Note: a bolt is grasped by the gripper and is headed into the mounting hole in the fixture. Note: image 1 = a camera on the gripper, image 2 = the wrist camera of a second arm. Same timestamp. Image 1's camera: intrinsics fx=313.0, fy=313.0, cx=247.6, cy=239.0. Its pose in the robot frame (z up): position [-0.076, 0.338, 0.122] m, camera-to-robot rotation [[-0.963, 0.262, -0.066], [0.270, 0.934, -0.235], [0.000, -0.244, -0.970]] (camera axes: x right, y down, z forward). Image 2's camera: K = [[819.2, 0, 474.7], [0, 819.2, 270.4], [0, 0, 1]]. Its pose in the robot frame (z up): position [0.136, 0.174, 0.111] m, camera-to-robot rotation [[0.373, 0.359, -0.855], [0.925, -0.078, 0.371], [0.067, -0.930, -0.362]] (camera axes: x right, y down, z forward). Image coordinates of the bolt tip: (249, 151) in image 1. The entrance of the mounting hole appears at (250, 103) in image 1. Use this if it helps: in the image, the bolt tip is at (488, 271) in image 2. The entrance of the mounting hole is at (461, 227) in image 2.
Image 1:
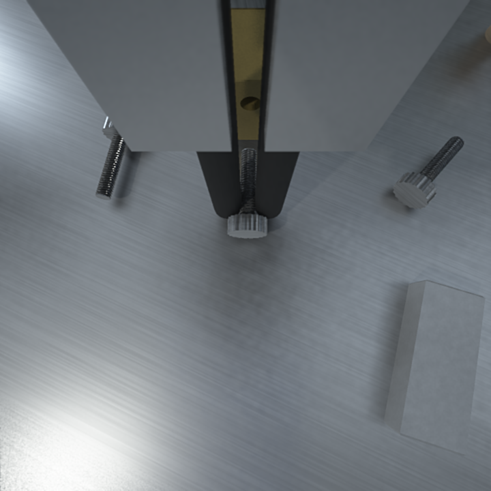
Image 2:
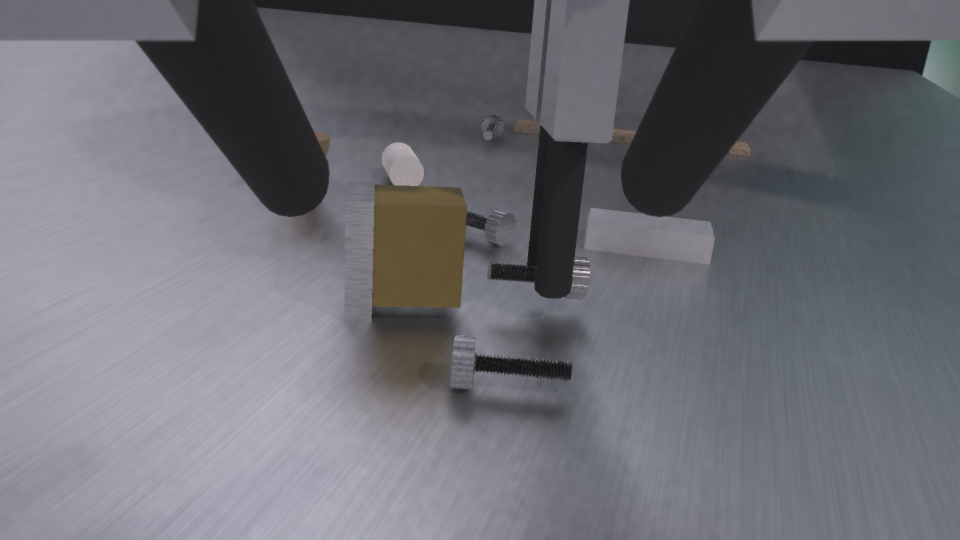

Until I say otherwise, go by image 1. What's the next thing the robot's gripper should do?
Swing the bolt's back end 2.8 deg to the near side, pivoting on its tip. Move the bolt 0.6 mm right and 14.7 mm to the near side. Then guide it straight in.
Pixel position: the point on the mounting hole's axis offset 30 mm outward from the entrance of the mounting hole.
(250, 184)
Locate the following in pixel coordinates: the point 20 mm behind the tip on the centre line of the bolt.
(248, 201)
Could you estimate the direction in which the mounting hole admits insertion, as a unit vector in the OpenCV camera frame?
[0.00, -0.97, 0.24]
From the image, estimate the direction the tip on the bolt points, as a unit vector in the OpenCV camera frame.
[0.02, -0.98, 0.20]
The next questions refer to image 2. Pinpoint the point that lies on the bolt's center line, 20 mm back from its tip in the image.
(547, 275)
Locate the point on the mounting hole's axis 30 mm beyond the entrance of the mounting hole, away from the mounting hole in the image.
(552, 230)
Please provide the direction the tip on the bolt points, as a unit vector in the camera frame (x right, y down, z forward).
[-0.99, -0.08, -0.12]
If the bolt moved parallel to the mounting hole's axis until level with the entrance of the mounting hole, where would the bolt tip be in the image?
(458, 270)
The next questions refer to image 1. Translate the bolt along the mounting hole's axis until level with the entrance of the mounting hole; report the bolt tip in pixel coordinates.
(249, 128)
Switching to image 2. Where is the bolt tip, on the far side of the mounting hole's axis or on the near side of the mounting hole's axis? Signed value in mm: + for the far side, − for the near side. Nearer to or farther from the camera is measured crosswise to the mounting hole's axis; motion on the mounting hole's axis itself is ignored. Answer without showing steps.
4.5
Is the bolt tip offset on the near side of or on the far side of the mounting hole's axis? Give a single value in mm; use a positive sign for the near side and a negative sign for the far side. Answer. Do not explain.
-4.5
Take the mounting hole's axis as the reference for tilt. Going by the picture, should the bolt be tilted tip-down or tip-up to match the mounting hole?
tip-down
